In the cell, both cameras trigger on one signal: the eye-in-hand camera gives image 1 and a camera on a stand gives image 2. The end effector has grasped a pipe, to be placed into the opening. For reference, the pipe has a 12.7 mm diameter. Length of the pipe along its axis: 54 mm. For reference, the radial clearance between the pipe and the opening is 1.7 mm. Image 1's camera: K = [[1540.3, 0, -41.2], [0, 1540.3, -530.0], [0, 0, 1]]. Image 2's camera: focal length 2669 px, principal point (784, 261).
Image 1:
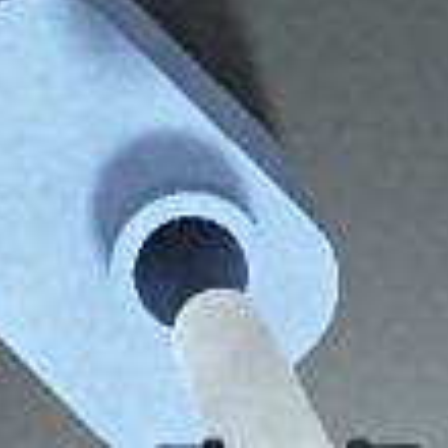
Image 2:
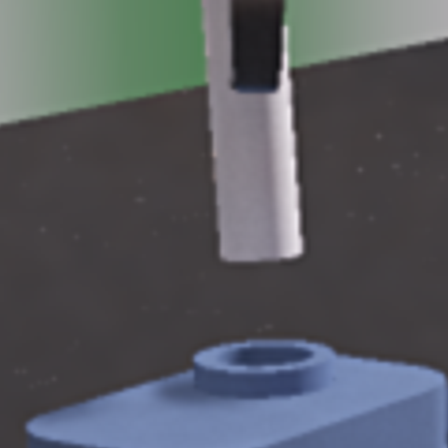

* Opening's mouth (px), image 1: (190, 273)
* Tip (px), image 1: (220, 338)
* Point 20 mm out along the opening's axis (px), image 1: (214, 352)
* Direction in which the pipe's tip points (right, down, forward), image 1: [-0.06, 0.05, 1.00]
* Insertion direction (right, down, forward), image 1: [0.00, 0.02, 1.00]
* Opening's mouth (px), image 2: (264, 355)
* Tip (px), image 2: (261, 255)
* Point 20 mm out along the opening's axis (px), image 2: (260, 235)
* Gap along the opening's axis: 16 mm
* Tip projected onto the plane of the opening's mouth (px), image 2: (264, 354)
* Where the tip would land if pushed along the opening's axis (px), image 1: (200, 274)

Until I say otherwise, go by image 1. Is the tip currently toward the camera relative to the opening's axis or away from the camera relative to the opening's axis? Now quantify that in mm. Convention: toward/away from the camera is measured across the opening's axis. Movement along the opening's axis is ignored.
Away, 1 mm

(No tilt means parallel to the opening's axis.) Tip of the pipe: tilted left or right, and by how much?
Left by 4°

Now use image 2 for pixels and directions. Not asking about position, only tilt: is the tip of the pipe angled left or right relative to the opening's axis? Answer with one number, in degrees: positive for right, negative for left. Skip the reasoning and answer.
2

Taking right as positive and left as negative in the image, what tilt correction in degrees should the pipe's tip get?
-2°
